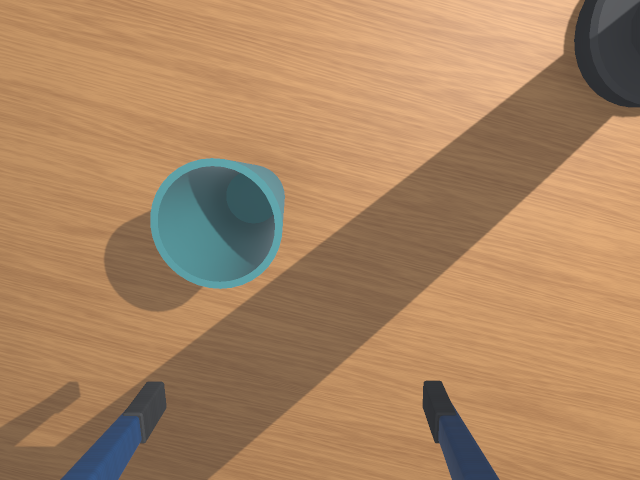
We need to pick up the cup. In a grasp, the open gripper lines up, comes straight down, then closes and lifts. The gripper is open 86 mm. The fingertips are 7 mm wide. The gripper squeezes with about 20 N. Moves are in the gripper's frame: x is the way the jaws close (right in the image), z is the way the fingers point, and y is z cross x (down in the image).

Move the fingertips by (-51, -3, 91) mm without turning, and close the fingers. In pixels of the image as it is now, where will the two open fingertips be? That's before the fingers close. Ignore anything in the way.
(131, 295) and (292, 294)

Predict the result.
The fingers miss it, and close on air.
